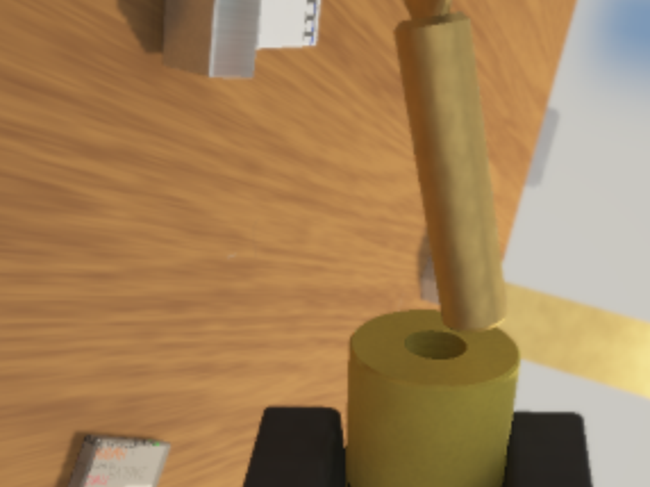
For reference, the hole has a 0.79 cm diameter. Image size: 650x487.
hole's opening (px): (435, 344)
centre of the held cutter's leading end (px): (476, 322)
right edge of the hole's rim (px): (467, 347)
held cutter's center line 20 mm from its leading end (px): (449, 144)
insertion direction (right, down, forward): [-0.09, 0.87, 0.49]
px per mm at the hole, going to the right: 8.1
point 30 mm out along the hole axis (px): (457, 90)
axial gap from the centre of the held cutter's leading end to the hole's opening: 5.8 mm
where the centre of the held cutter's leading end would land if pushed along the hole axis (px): (471, 366)
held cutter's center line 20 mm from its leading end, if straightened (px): (496, 146)
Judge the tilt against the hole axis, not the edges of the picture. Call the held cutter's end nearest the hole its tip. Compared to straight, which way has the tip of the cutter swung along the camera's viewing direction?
Toward the camera
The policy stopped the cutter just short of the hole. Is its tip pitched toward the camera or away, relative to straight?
Its tip is pitched toward the camera.
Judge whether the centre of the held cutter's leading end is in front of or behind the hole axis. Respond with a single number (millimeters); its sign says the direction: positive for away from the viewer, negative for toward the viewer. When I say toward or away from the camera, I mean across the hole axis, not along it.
-4.8
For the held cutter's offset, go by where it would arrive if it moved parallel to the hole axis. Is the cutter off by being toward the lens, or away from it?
Toward the lens, 4.8 mm.
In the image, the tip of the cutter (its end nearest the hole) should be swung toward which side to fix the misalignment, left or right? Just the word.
left
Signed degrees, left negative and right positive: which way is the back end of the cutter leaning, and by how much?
-14°
